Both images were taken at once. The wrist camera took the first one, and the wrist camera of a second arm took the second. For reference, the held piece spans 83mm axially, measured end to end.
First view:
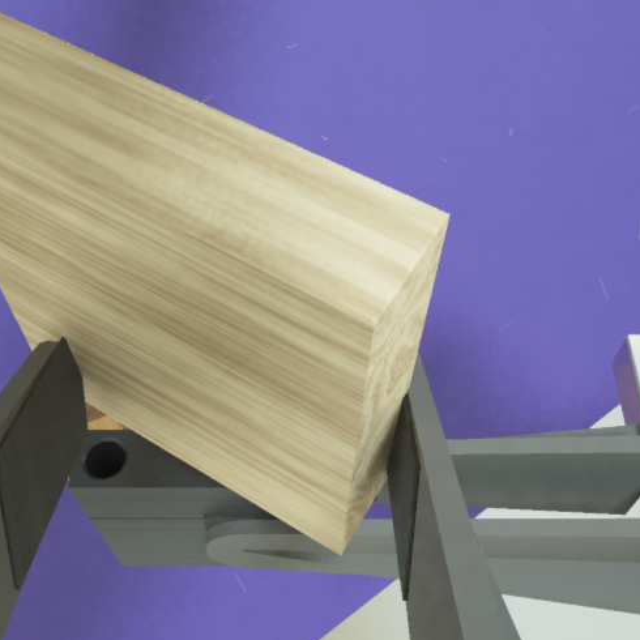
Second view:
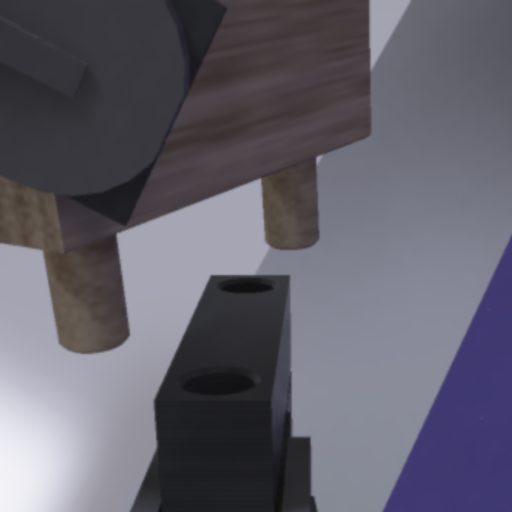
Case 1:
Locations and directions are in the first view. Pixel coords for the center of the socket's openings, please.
[208, 457]

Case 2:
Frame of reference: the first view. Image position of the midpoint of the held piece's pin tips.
[217, 458]

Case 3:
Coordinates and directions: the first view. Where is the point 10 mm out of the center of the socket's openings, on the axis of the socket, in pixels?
[200, 434]

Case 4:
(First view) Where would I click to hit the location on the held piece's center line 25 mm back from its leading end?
[205, 396]

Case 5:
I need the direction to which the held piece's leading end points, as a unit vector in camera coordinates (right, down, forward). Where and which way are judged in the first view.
[0.01, 0.54, 0.84]

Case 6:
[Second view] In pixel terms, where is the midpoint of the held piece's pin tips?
[206, 286]

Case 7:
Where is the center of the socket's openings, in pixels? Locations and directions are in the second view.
[235, 325]

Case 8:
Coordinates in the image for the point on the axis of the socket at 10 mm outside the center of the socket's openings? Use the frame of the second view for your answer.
[232, 252]

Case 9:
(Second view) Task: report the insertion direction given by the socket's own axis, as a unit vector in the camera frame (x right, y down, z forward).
[0.00, 0.92, 0.39]

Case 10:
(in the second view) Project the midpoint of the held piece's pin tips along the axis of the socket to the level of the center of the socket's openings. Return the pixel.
[208, 332]

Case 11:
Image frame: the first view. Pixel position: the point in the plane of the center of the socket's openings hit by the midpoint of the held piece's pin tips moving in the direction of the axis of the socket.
[221, 472]

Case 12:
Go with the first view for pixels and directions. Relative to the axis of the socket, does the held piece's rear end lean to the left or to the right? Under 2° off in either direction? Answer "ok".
Right

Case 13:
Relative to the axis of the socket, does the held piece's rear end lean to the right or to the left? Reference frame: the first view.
Right

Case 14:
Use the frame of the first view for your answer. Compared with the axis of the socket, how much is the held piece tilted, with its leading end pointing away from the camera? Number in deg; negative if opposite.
3.4

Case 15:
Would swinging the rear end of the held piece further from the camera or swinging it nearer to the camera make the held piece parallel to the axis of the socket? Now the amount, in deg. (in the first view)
3.4° further

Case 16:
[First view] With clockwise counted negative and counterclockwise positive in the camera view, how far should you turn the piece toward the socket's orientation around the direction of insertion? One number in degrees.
+30.3°

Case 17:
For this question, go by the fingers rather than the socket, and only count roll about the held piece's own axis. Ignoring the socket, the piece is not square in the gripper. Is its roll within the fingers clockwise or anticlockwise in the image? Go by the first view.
Clockwise

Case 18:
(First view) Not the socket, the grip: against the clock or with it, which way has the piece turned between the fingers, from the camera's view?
with

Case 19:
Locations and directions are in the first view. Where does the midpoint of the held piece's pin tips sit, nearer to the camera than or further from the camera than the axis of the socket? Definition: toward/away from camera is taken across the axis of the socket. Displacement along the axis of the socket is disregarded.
Nearer

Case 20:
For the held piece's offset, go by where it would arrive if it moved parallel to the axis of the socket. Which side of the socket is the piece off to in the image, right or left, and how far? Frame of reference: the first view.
Right, 1.6 mm

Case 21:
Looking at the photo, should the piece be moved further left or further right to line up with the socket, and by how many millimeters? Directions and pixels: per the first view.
Further left, 1.6 mm
